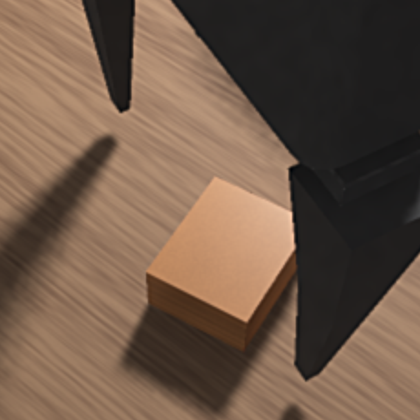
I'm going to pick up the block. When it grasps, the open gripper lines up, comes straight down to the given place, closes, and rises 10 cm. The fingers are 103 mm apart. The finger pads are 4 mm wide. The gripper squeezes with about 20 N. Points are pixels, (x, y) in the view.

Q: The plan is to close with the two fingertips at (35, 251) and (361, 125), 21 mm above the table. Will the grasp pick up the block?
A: No.
